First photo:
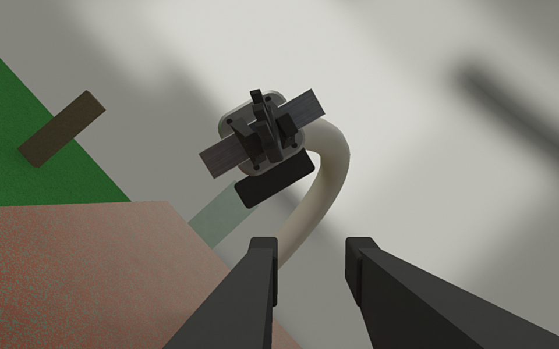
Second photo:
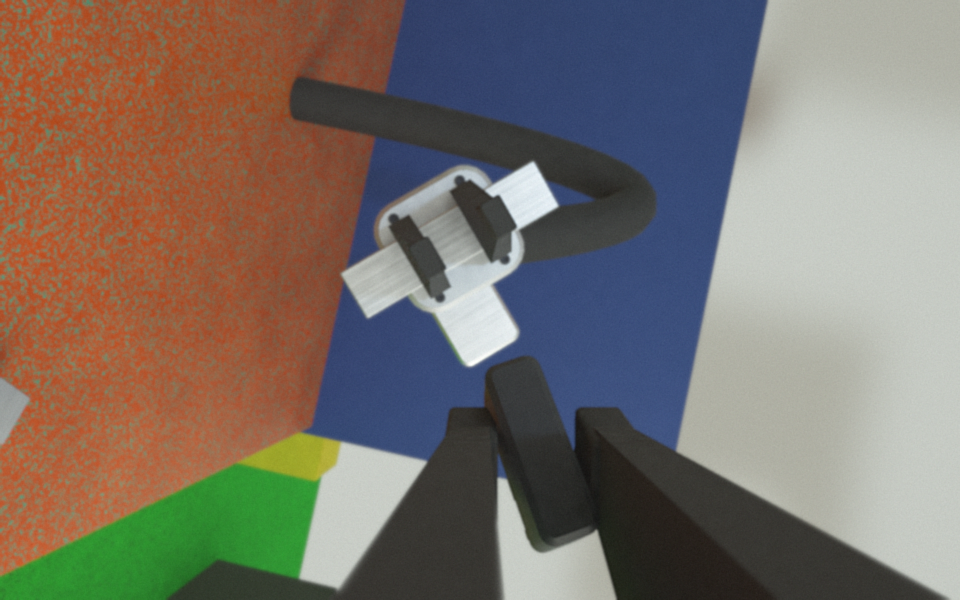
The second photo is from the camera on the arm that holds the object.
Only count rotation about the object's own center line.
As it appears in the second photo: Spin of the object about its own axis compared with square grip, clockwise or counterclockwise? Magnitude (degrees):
Counterclockwise, 19°
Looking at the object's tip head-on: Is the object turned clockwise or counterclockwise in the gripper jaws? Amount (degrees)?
Clockwise, 19°
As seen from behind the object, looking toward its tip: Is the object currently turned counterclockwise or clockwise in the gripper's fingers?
Counterclockwise
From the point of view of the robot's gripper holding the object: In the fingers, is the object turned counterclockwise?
Yes
